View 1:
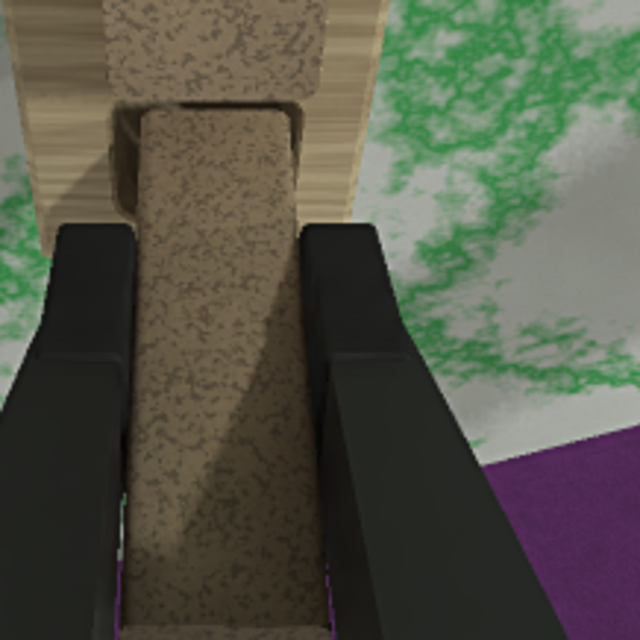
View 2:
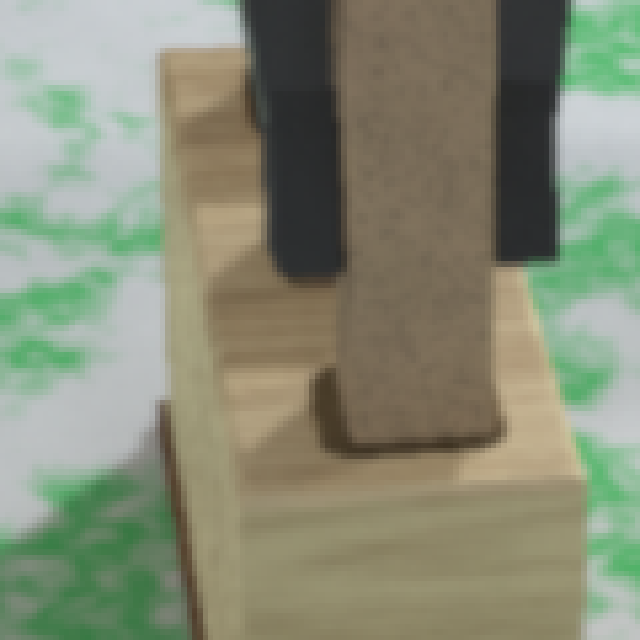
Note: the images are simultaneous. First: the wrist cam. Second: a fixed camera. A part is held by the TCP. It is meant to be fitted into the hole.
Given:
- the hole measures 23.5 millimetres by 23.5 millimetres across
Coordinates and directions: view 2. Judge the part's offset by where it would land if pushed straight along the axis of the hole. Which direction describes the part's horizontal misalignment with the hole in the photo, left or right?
Right
